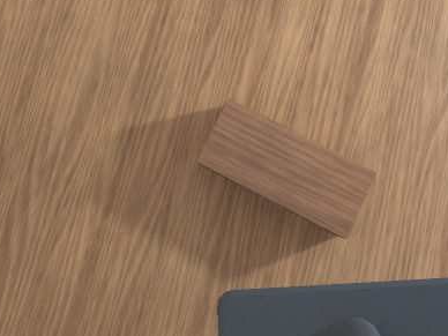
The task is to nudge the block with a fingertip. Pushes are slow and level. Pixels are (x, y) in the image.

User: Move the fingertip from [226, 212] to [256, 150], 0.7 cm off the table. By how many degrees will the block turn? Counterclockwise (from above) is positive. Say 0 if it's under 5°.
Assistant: -27
